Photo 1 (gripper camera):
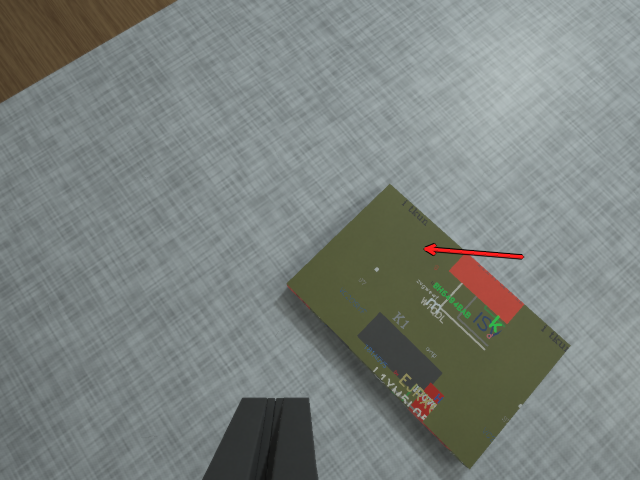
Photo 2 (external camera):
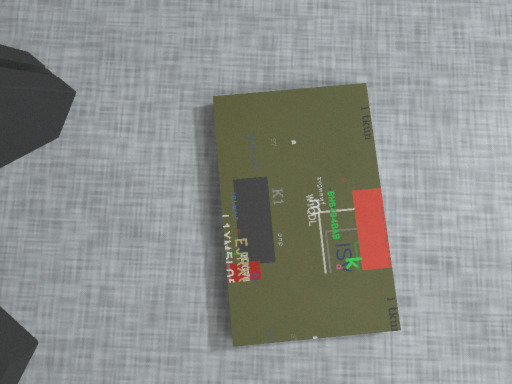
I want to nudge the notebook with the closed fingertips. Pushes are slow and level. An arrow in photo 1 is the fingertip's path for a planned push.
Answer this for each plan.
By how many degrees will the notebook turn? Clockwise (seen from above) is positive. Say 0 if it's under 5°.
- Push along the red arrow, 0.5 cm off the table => -18
